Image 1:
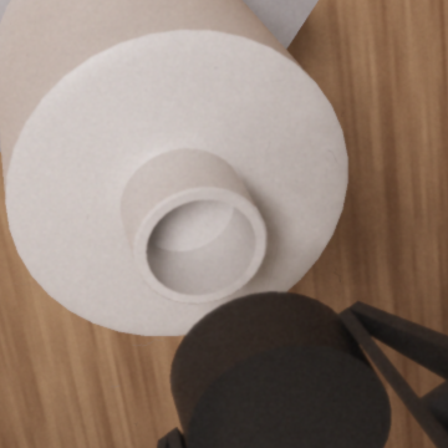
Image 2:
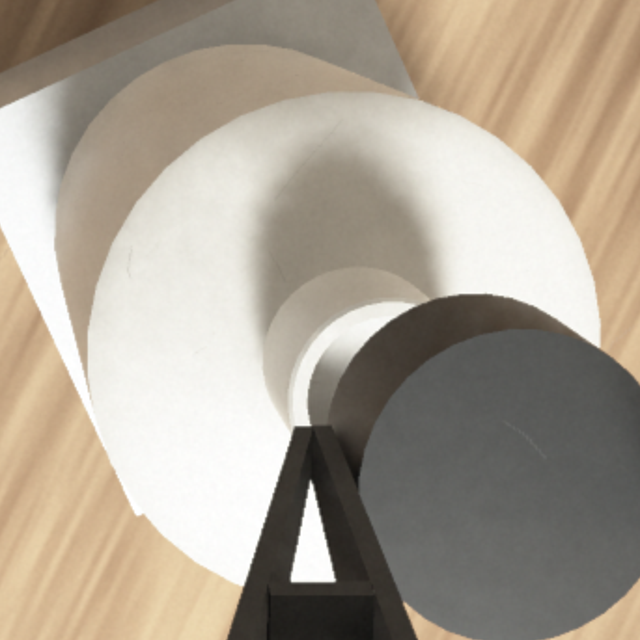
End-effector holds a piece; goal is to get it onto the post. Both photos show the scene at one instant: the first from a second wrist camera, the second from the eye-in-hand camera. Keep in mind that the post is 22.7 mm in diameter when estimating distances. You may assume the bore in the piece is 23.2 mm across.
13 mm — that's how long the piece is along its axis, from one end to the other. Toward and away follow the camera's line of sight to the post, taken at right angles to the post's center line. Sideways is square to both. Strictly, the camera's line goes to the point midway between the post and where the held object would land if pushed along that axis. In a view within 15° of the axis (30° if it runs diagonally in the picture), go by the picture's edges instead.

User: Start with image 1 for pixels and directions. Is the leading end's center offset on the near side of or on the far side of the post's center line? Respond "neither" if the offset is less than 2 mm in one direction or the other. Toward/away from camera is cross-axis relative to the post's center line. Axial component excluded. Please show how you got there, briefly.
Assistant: Image 1: leading end at (263, 370), post at (200, 248)
Image 2: leading end at (469, 437), post at (390, 399)
Let g be the gap along the axis, d the offset away from image 1's camera, and s the offset to the right in image 1
s ≈ 1.3 mm
In image 1 it looks 19.2 mm out along the axis: 0.55 g + 0.83 d - 0.01 s = 19.2
In image 2 it looks 7.1 mm out along the axis: 0.39 g - 0.53 d - 0.75 s = 7.1
Solving: g = 27.4 mm, d = 5.0 mm
Answer: far side
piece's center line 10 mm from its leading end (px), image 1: (283, 417)
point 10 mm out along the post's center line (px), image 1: (214, 281)
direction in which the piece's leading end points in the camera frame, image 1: [-0.04, -0.37, 0.93]
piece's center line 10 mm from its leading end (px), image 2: (506, 476)
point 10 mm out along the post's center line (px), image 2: (416, 429)
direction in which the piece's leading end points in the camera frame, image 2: [-0.07, -0.06, 1.00]
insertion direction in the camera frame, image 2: [-0.07, -0.05, 1.00]
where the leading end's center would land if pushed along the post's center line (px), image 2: (389, 354)
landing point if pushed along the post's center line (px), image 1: (218, 267)
